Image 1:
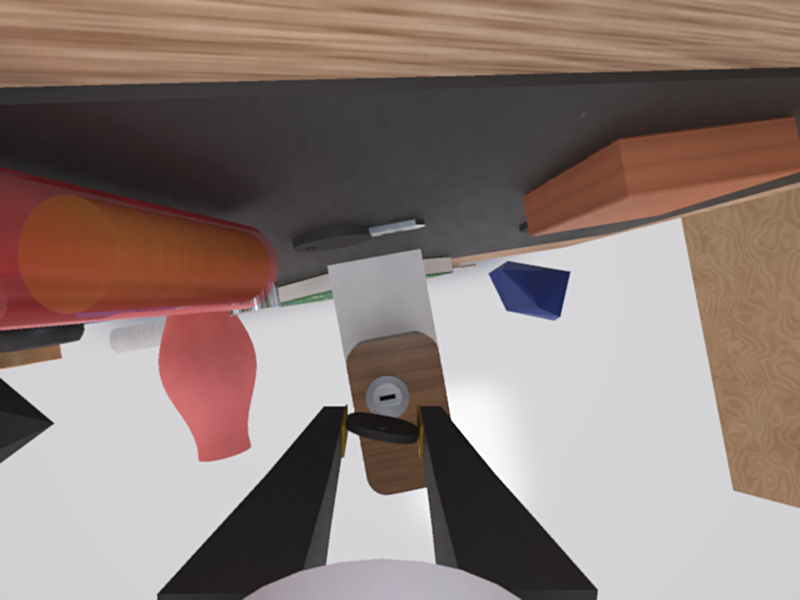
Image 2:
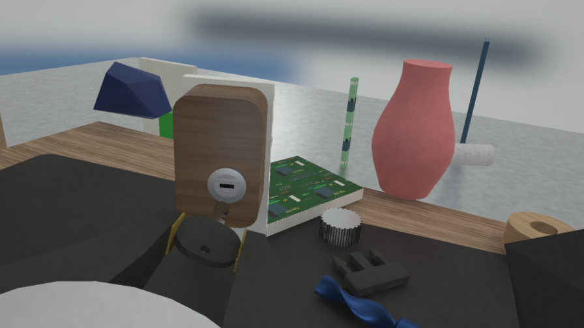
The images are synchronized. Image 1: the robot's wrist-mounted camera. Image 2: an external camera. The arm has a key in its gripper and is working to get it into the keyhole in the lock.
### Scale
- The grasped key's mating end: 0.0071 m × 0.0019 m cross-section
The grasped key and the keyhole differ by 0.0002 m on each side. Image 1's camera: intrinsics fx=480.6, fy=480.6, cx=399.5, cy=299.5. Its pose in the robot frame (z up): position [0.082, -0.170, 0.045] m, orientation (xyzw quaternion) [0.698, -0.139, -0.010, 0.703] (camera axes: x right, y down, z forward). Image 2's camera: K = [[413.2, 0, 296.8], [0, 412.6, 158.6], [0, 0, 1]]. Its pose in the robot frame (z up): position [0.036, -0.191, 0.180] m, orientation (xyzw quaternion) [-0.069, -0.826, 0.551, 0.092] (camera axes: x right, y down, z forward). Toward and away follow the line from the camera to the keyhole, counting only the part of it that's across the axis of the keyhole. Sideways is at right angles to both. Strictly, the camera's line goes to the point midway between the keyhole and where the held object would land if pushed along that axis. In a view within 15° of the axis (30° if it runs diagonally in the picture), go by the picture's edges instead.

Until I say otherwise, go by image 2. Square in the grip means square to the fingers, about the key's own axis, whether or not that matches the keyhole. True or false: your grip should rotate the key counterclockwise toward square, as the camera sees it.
True
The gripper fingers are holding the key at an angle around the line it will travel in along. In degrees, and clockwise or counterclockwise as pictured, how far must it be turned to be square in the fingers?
10 degrees, counterclockwise
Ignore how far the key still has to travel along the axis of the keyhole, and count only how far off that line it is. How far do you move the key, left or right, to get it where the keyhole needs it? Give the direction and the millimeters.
2.0 mm left
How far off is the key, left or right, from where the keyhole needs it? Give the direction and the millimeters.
2.0 mm right
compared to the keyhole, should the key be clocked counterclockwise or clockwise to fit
counterclockwise
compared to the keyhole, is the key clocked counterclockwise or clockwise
clockwise
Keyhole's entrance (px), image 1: (387, 397)
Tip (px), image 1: (382, 408)
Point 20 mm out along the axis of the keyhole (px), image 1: (387, 406)
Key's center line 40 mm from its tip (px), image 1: (382, 433)
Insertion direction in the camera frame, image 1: [-0.03, 0.02, 1.00]
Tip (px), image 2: (223, 203)
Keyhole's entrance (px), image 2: (226, 186)
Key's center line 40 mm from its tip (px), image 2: (203, 254)
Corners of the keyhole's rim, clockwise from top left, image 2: (219, 183), (234, 184), (234, 188), (219, 187)
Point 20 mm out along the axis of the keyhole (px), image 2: (218, 204)
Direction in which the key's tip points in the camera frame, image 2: [0.03, -0.37, 0.93]
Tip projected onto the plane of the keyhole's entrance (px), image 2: (231, 185)
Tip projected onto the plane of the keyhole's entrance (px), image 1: (382, 399)
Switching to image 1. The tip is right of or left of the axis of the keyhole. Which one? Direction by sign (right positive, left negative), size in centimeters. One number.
-0.21
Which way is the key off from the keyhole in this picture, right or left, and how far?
Left, 2.1 mm
